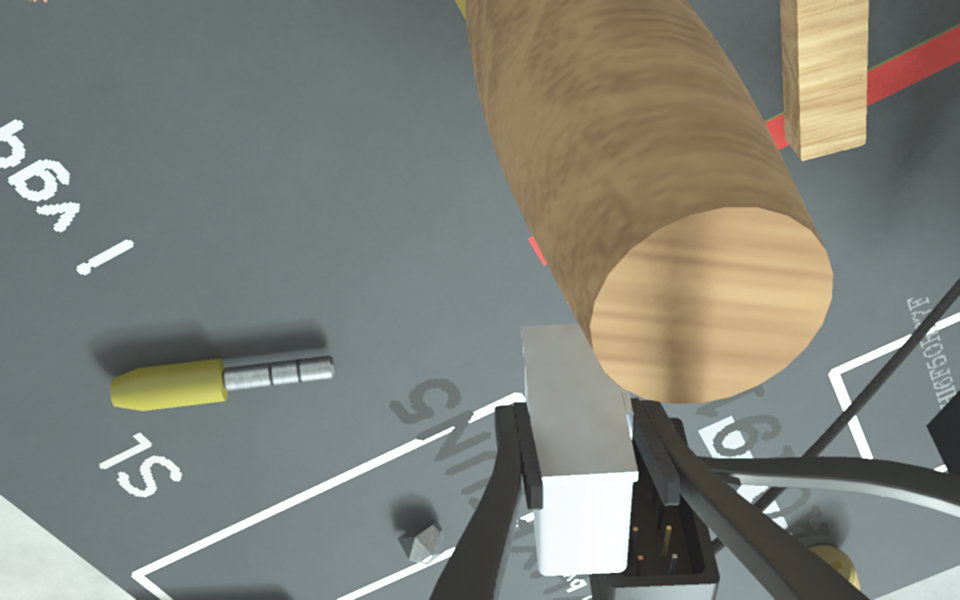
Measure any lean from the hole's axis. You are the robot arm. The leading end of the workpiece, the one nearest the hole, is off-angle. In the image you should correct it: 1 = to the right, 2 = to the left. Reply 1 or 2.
2
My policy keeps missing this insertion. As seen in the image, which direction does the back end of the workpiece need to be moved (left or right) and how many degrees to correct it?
Right, 2 degrees
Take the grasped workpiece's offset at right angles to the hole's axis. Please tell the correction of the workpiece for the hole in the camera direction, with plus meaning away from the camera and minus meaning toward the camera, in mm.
+6.7 mm
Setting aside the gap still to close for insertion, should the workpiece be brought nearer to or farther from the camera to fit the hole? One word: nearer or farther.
farther
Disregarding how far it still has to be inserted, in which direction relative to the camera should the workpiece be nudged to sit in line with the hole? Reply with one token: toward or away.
away
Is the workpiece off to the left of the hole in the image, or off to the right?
It's off to the left.
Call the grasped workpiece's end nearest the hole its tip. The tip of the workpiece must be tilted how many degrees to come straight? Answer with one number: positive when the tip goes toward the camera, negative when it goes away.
-2°
